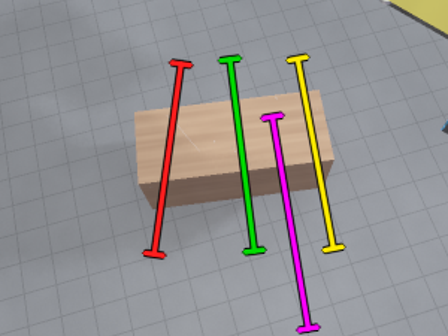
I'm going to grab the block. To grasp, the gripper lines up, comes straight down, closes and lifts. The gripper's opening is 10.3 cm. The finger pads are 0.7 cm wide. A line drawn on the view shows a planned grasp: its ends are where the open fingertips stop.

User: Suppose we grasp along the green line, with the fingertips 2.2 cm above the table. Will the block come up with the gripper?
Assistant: Yes.
